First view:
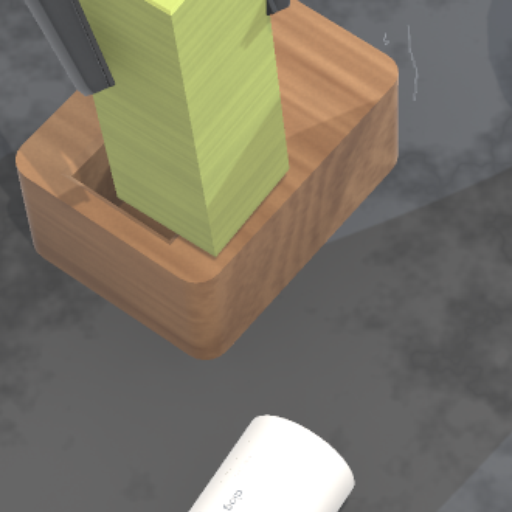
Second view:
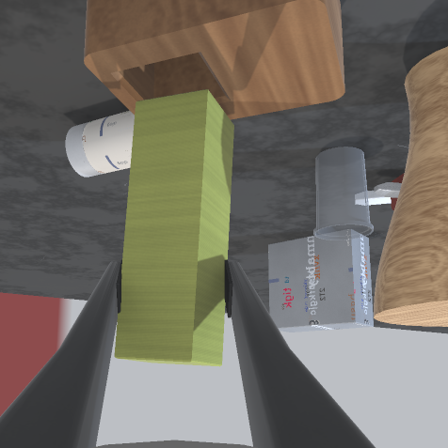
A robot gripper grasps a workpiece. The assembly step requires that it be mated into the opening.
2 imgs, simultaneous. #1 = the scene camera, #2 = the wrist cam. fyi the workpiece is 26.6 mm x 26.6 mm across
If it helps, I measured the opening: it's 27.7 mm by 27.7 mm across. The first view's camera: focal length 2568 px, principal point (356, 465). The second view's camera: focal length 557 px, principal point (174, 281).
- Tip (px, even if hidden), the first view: (203, 184)
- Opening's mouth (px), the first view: (160, 161)
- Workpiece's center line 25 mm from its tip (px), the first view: (192, 120)
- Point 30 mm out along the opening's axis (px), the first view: (149, 79)
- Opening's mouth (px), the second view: (173, 87)
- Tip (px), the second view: (186, 112)
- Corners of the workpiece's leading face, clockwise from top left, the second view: (138, 100), (207, 89), (232, 123), (169, 132)
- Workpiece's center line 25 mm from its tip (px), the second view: (182, 179)
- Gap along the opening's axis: 2.7 mm
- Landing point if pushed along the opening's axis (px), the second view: (186, 105)
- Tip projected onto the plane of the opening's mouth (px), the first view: (204, 191)

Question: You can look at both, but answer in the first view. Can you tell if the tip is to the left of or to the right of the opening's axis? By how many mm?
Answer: Right, 8.8 mm

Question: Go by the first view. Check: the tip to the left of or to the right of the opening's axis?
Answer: Right

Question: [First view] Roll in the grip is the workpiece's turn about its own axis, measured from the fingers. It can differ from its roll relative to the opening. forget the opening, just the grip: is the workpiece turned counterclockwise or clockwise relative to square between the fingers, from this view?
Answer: counterclockwise

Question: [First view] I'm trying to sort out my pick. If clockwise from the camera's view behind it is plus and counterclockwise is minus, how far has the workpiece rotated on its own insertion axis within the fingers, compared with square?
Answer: -25°

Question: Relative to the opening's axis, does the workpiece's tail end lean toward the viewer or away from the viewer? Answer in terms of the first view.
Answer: Toward

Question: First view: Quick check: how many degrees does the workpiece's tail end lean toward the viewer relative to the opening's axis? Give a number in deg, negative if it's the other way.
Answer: 2

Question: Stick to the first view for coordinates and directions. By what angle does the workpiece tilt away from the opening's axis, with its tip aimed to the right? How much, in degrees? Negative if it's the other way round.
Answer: 2

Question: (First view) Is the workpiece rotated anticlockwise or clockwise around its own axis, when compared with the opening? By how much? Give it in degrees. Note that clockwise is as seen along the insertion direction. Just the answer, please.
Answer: Anticlockwise, 2 deg

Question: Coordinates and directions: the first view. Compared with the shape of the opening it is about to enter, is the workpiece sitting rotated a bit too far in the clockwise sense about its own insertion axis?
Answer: No

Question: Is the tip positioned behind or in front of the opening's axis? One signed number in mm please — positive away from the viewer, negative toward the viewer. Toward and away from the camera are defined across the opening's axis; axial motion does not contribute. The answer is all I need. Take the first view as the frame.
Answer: -9.0

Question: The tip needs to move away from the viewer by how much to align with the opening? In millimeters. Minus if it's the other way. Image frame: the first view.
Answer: 9.0
